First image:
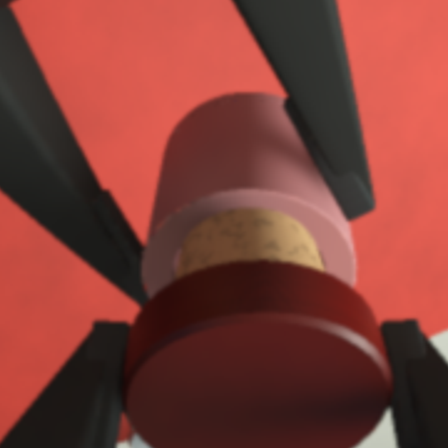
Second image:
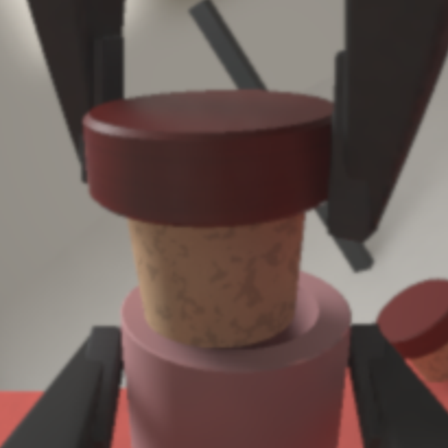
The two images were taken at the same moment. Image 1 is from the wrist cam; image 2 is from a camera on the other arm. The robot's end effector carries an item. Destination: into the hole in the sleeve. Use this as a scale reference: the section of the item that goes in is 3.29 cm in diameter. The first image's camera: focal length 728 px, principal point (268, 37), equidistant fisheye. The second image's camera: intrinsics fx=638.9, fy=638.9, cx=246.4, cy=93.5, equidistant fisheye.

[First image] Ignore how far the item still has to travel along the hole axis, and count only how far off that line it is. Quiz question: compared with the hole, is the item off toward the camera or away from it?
Toward it
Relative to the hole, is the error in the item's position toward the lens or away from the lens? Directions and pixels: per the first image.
Toward the lens
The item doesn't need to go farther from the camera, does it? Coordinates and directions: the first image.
Yes, it does.
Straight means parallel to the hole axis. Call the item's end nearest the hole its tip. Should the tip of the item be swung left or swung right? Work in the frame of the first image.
It should be swung right.
